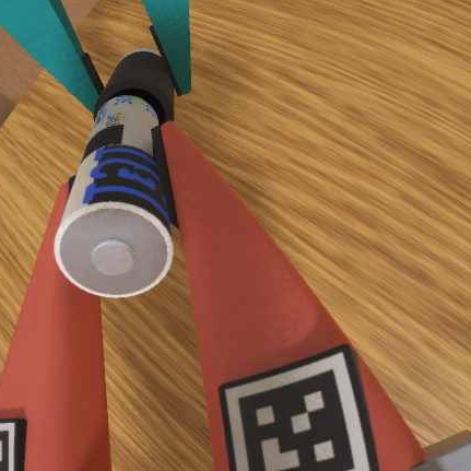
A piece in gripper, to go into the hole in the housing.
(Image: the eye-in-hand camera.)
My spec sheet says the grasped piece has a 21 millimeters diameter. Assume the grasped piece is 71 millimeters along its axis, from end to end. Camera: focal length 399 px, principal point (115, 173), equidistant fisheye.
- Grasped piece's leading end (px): (126, 125)
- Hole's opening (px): (133, 118)
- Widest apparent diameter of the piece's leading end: 63 px
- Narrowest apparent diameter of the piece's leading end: 59 px
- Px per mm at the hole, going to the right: 3.0
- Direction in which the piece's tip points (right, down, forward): [0.06, -0.43, 0.90]
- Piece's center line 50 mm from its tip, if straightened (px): (102, 209)
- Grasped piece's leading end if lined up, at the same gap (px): (132, 122)
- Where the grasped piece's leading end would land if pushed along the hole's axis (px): (127, 122)
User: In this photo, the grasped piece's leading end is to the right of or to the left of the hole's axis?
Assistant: Left
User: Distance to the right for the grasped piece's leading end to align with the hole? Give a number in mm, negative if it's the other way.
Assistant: 1.6
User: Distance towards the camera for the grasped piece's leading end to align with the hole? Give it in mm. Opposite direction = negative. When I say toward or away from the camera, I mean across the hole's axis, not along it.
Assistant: 1.7
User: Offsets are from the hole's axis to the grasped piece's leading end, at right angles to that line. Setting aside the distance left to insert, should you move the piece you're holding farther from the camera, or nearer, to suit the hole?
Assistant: Nearer
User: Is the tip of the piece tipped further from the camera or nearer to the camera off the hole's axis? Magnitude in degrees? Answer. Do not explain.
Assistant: Further, 4°
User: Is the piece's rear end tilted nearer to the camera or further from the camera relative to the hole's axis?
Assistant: Nearer
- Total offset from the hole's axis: 2.3 mm
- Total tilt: 5°
